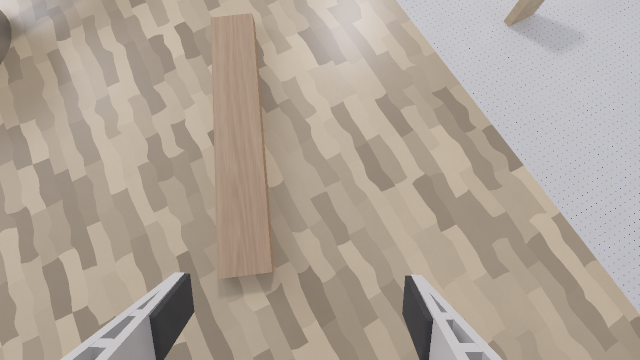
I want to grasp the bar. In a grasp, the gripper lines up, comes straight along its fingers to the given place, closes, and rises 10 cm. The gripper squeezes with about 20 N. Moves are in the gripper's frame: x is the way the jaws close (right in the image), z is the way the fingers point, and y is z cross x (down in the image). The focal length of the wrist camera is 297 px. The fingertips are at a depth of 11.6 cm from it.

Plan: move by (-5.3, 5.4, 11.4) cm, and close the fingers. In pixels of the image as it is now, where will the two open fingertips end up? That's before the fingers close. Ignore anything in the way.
(195, 265) and (296, 266)

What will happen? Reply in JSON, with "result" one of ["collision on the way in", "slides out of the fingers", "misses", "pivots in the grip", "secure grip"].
{"result": "secure grip"}
